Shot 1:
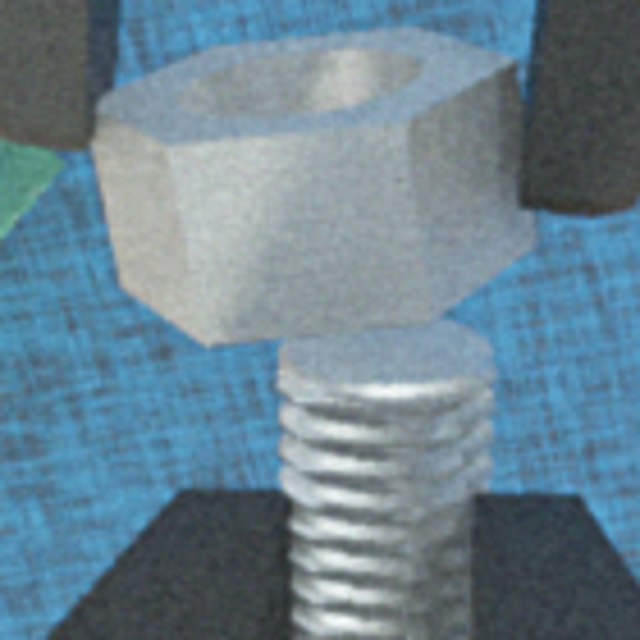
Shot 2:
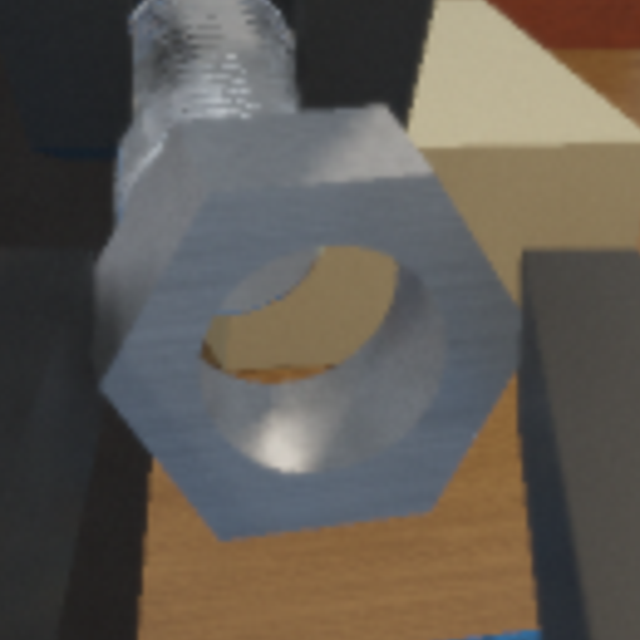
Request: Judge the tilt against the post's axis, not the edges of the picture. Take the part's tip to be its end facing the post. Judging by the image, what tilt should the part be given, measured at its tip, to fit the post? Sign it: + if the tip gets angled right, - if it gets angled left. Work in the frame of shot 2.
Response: 8°
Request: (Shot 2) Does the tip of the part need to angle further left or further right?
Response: Further right
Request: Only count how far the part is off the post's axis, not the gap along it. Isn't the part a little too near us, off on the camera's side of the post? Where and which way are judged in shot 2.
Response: No
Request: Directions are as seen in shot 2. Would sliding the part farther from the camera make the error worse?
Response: Yes
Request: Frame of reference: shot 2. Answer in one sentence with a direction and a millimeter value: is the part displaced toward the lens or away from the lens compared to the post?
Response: It is displaced 3 mm away from the lens.
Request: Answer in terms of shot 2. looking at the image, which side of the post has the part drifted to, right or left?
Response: right
